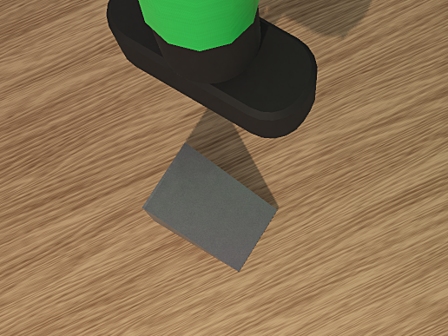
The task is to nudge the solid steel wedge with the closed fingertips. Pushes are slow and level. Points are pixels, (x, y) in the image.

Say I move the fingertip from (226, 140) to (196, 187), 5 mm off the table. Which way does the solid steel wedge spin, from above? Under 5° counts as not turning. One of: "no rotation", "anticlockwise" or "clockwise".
anticlockwise

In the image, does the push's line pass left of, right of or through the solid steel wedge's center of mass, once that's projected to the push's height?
Left of it

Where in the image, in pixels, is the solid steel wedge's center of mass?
(201, 203)

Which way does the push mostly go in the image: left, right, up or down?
down
